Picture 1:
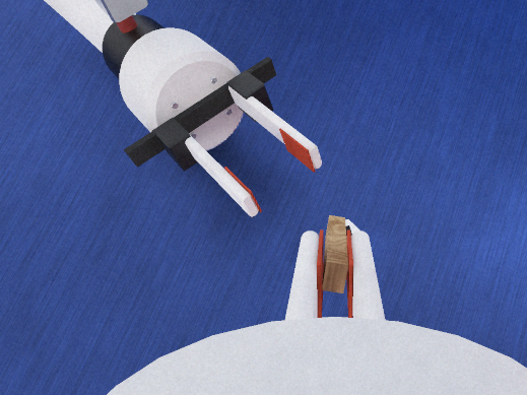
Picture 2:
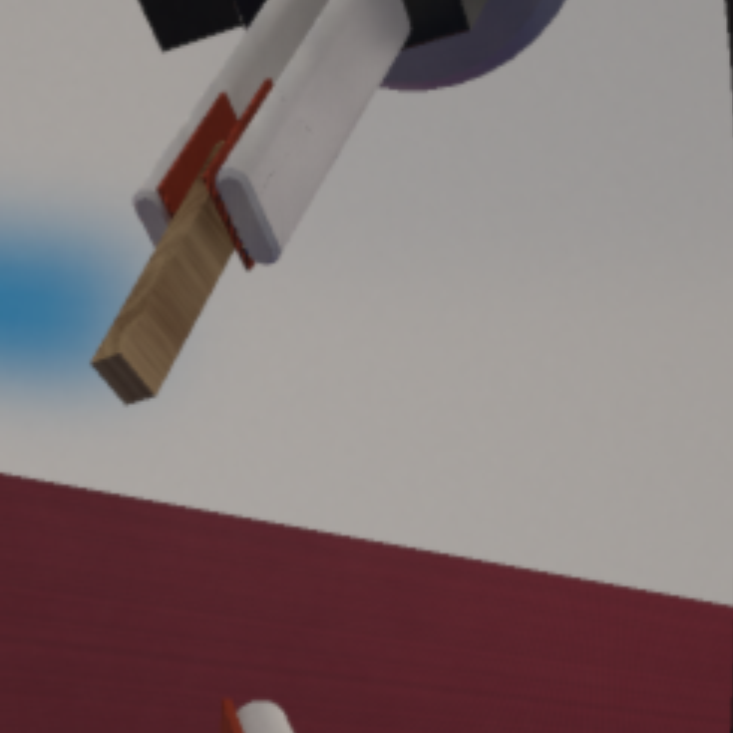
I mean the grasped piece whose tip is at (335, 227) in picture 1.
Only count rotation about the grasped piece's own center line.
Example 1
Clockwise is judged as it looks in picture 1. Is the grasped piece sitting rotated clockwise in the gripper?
Yes
